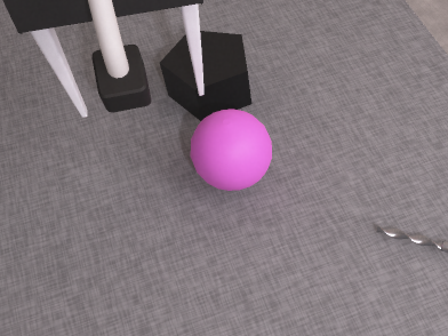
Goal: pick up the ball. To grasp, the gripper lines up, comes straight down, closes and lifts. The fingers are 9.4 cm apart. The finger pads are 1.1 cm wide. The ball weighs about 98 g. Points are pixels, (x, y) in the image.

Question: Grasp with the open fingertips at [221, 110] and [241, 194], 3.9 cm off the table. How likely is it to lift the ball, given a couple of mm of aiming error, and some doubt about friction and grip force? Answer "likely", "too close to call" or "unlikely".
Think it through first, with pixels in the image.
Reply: Way in: clear.
The fingers overlap it by 2.9 cm from their tips.
Width at the pads: 6.6 cm
Once gripped, the pads press on it about 10° from head-on.
Weight: about 98 g
Center of mass: [231, 150], 0.1 cm horizontally from the middle of where it's gripped
The pads can hold that.
Answer: likely
